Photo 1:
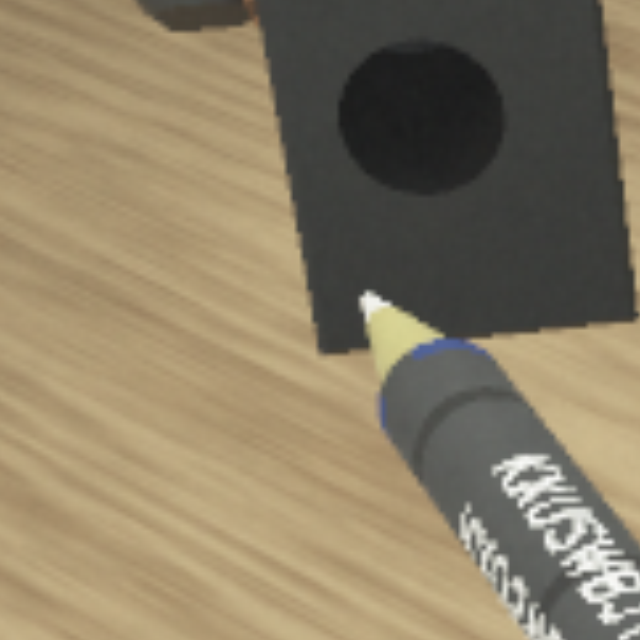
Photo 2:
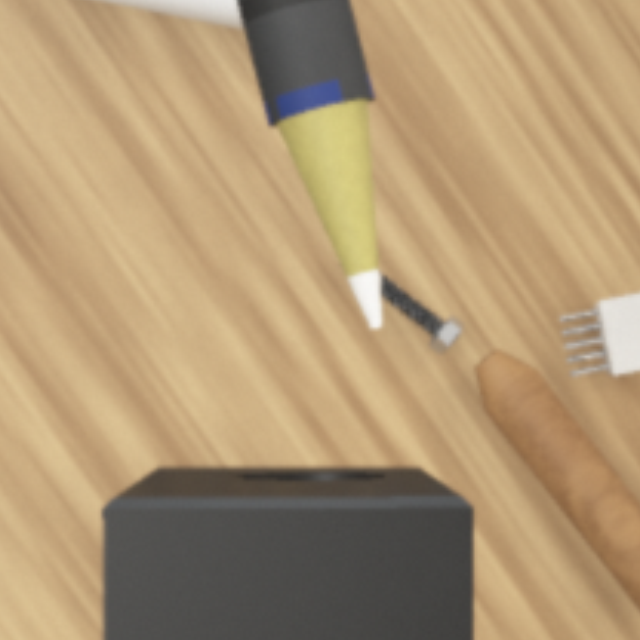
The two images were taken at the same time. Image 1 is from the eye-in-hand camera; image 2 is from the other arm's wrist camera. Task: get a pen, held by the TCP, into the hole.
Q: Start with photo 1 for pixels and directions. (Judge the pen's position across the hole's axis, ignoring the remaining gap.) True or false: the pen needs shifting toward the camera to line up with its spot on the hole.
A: True
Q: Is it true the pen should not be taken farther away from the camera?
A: Yes
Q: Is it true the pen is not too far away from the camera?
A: No
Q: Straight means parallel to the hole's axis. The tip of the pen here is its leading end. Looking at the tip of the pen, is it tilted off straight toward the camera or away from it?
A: Away
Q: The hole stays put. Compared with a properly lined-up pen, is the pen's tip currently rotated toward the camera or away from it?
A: The tip is rotated 2° away from the camera.
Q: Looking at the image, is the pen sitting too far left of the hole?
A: Yes
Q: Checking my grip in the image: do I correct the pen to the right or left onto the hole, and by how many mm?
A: Right, 4 mm
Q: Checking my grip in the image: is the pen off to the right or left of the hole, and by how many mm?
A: Left, 4 mm
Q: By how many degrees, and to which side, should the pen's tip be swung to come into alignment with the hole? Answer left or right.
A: 14 degrees, right
